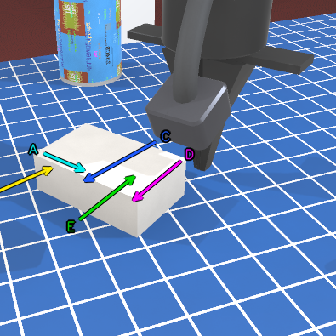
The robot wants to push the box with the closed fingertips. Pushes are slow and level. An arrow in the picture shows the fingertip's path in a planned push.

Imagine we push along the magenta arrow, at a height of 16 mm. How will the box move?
It slides, and turns clockwise by about 40° (seen from above).
